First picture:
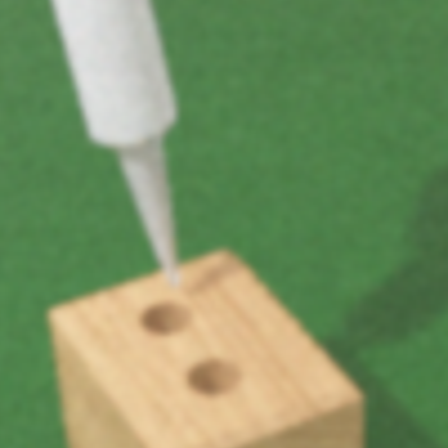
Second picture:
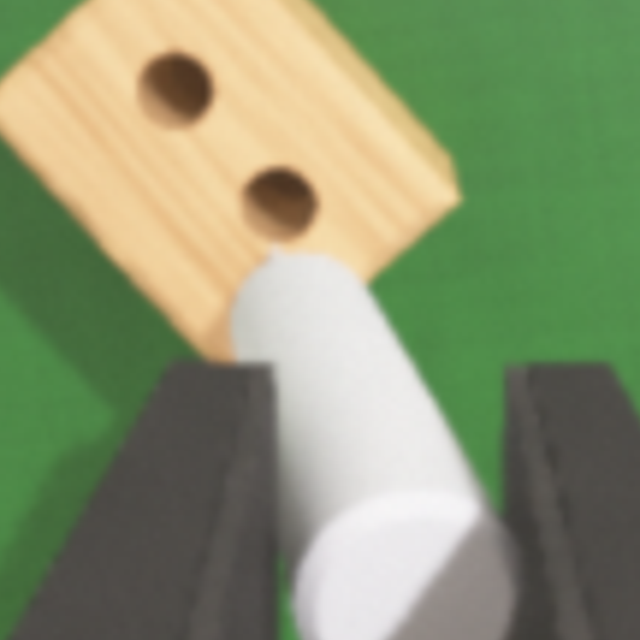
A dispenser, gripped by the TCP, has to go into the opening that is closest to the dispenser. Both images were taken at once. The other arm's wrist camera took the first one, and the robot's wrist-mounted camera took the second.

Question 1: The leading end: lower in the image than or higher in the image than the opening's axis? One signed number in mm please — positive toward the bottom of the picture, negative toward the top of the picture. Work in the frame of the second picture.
4

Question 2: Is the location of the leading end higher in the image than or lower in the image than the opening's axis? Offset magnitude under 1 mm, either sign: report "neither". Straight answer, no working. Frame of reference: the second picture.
lower

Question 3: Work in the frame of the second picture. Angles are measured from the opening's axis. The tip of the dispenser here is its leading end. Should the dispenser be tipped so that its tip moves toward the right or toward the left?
Its tip should move toward the right.

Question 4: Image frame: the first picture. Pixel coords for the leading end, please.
(174, 283)

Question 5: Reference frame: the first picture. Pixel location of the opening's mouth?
(166, 317)

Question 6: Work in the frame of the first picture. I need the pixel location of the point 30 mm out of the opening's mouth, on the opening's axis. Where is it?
(151, 143)

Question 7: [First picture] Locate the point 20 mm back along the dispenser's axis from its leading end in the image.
(144, 167)

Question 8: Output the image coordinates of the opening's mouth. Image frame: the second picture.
(278, 204)

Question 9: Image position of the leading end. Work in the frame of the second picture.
(275, 253)

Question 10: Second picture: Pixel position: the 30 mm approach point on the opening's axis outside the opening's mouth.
(254, 270)

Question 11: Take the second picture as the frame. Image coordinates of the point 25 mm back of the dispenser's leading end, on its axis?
(299, 315)

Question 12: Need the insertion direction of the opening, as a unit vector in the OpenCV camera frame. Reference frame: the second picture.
[0.02, -0.08, 1.00]

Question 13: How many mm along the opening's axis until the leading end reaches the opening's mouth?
3 mm

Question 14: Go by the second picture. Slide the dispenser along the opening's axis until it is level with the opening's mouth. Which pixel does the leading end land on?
(277, 246)

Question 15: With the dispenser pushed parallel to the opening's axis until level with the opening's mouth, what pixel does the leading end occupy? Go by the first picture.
(175, 300)

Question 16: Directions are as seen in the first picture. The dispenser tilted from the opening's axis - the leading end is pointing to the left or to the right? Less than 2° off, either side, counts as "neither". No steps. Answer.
right

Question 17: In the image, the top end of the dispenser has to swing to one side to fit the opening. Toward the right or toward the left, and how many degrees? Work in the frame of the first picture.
Toward the right, 8.2°
